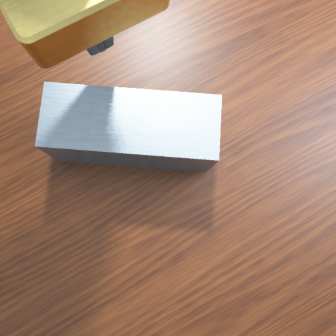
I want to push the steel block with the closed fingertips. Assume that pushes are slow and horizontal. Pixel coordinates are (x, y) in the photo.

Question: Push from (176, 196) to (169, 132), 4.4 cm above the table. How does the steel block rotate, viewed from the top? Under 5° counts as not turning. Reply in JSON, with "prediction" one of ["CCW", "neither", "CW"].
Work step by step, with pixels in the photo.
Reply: In the photo, it goes mostly up.
The center of mass is at (132, 131). Projected to the push's height, it's at (131, 127).
The push's line passes right of the center of mass.
Pushing up, right of the center of mass, turns it counterclockwise.
Answer: {"prediction": "CCW"}
